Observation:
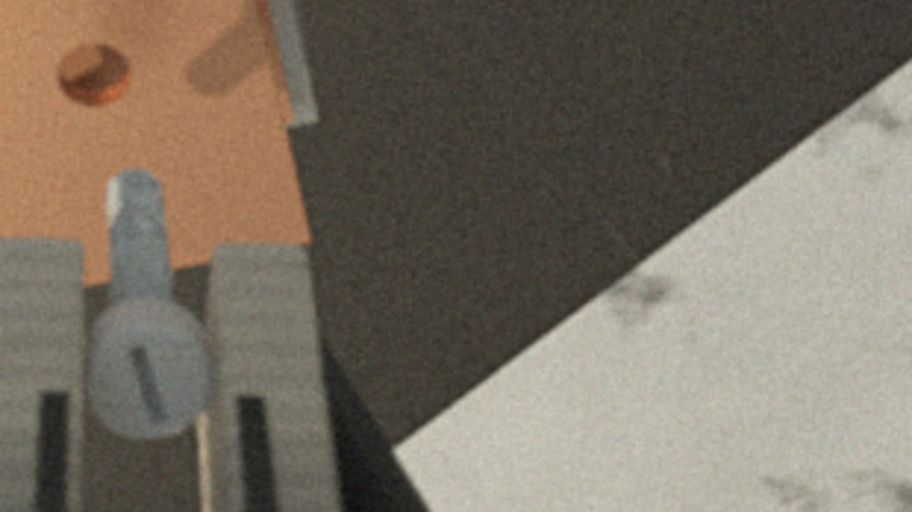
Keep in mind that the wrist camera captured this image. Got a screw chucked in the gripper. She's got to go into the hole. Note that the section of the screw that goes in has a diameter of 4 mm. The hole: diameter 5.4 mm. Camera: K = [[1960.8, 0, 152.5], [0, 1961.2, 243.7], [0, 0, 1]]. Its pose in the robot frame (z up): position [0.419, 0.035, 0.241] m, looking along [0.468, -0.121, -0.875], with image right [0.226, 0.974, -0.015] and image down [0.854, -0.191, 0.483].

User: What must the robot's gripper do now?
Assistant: Swing the screw's rear end 12° farther from the camera, pivoting on its tip. Shift the screw 3 mm left and 4 mm closer to the camera. Then push it straight in.
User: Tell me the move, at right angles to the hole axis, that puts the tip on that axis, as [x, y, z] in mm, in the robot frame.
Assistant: [-4.3, -1.9, 0.6]
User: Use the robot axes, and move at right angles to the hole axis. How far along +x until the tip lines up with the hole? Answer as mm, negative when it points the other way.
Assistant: -4
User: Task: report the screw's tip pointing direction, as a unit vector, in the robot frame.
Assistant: [0.05, -0.06, -1.00]
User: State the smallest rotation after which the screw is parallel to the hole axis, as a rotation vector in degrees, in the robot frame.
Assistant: [4, 11, -1]
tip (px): (135, 192)
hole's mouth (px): (94, 75)
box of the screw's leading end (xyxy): [107, 167, 162, 217]
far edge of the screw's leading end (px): (135, 217)
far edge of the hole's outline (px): (94, 107)
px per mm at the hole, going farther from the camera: 11.8
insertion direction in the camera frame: [-0.02, -0.60, 0.80]
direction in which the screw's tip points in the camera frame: [-0.03, -0.42, 0.91]
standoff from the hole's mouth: 9 mm
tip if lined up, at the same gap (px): (93, 147)
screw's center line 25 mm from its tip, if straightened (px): (139, 434)
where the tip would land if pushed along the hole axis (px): (134, 119)
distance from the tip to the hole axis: 5 mm
